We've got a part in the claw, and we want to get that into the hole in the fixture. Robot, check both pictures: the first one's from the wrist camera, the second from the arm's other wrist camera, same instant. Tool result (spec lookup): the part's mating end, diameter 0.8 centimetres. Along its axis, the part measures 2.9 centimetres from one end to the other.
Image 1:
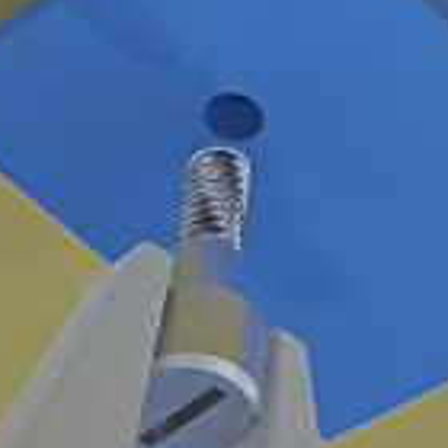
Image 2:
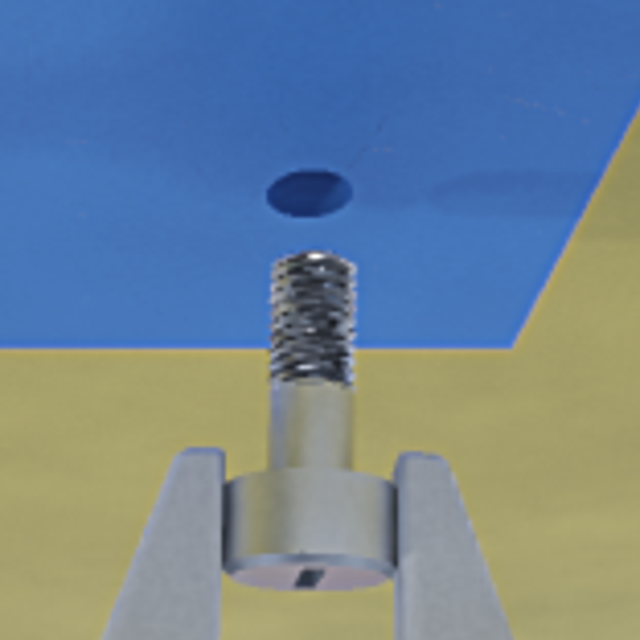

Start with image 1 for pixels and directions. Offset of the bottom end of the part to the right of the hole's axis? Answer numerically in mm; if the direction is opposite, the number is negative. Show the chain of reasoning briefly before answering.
Tip at [219, 168], hole at [233, 117]
Gap along the axis ≈ 7.7 mm
Pushed straight in, it lands at [233, 117]
Its miss has a component of 0.6 px right
Scale that way ≈ 7.6 px/mm
Offset = 0.6 / 7.6 = 0.1 mm
Answer: 0.1
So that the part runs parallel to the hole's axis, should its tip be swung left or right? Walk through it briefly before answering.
Tip at [219, 168]
20 mm back along its center line: [195, 326]
If it were straight, that would be at [171, 332]
The difference has a component of 21.4 px right
At about 9.37 px/mm, that's 21.4 / 9.37 = 2.3 mm
Its rear end leans asin(2.3 / 20) = 7° that way, so its tip points left
Answer: Right
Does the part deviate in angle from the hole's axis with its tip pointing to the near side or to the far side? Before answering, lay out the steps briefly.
Tip at [219, 168]
20 mm back along its center line: [195, 326]
If it were straight, that would be at [171, 332]
The difference has a component of 9.0 px to the near side
At about 6.31 px/mm, that's 9.0 / 6.31 = 1.4 mm
Its rear end leans asin(1.4 / 20) = 4° that way, so its tip points to the far side
Answer: Far side
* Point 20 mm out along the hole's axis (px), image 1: [191, 262]
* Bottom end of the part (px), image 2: [313, 266]
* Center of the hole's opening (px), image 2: [309, 194]
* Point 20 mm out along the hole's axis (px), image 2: [321, 386]
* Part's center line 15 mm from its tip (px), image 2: [311, 422]
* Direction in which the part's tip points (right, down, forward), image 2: [0.01, -0.96, 0.29]
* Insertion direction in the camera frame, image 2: [-0.05, -0.92, 0.40]
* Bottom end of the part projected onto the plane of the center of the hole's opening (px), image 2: [309, 195]
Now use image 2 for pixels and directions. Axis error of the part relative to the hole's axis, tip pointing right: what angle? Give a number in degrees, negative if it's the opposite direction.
4
